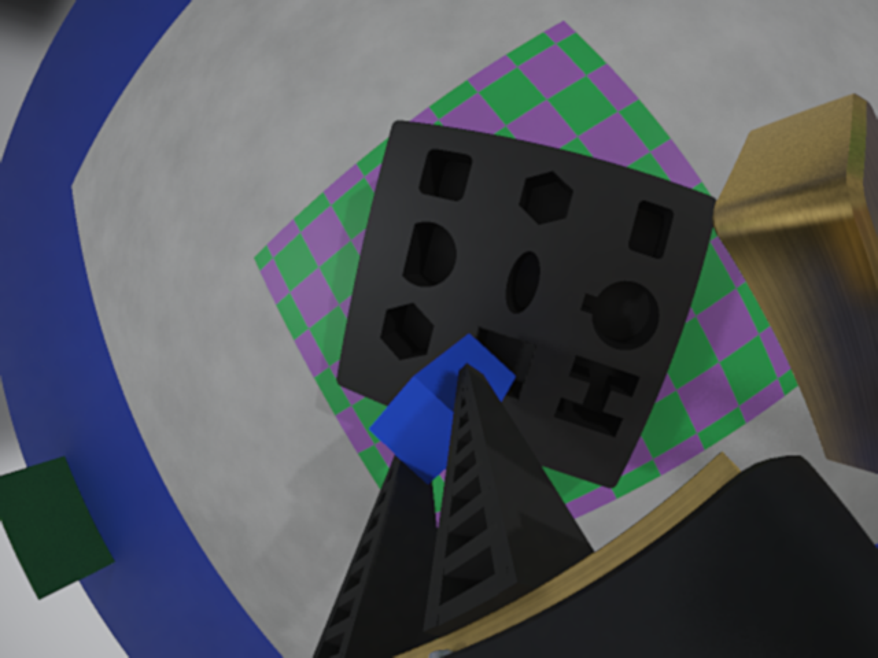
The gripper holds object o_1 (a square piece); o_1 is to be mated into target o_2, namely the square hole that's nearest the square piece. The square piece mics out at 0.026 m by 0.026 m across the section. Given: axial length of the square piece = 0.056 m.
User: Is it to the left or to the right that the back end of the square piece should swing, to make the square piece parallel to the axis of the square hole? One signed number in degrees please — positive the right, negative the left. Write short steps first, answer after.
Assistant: Tip at (472, 376)
50 mm back along its center line: (428, 425)
If it were straight, that would be at (430, 418)
The difference has a component of 1.7 px to the left
At about 3.02 px/mm, that's 1.7 / 3.02 = 0.6 mm
Its back end leans asin(0.6 / 50) = 1° that way, so its tip points to the right
So: 1

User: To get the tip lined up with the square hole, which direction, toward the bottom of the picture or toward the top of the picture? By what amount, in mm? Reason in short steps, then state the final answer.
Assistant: Tip at (472, 376), square hole at (498, 364)
Gap along the axis ≈ 23.1 mm
Pushed straight in, it lands at (485, 362)
Its miss has a component of 0.1 px toward the top of the picture
Scale that way ≈ 2.04 px/mm
Offset = 0.1 / 2.04 = 0.0 mm
So: 0.0 mm

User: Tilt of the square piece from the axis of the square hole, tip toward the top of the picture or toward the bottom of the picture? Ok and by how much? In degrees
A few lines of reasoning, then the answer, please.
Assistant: Tip at (472, 376)
50 mm back along its center line: (428, 425)
If it were straight, that would be at (430, 418)
The difference has a component of 6.9 px toward the bottom of the picture
At about 2.93 px/mm, that's 6.9 / 2.93 = 2.4 mm
Its back end leans asin(2.4 / 50) = 3° that way, so its tip points toward the top of the picture
So: 3° up

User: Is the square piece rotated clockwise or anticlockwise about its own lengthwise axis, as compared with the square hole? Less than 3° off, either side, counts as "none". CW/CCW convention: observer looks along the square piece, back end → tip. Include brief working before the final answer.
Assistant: Across its tip, its midline runs from (450, 355) to (495, 396)
Matched to the square hole, that would run from (444, 365) to (501, 386)
So it's rolled about 25° clockwise
So: Clockwise

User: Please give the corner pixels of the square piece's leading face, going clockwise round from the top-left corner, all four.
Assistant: (469, 333), (515, 376), (475, 415), (432, 375)

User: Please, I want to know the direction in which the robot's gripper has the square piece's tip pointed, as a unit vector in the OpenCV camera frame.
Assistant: [0.34, -0.21, 0.92]
